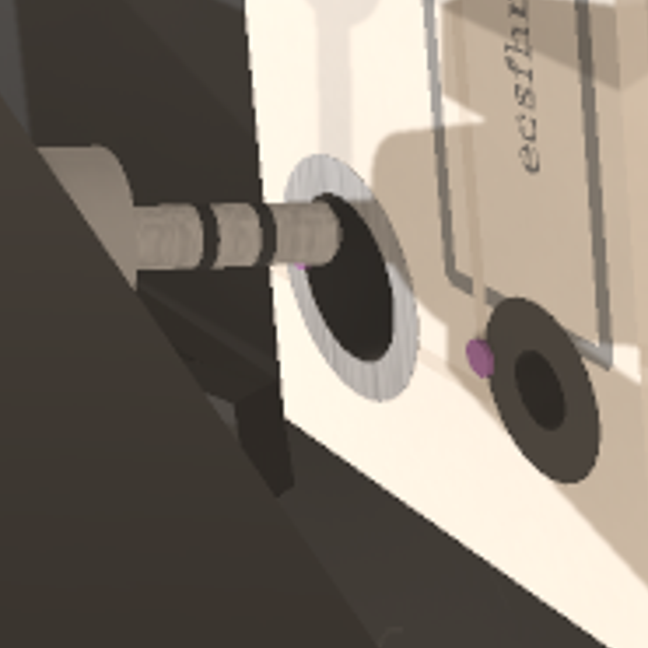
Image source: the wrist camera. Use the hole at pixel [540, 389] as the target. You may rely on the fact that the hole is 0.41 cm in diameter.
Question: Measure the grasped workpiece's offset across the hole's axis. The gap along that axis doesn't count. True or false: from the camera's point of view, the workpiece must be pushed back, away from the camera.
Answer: False
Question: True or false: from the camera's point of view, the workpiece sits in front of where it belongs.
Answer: False
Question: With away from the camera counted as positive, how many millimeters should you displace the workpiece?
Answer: -15.6 mm
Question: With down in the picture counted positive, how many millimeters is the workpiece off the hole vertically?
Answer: -10.8 mm
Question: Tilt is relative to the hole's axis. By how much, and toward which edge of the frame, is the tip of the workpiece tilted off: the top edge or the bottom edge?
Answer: 12° toward the bottom edge
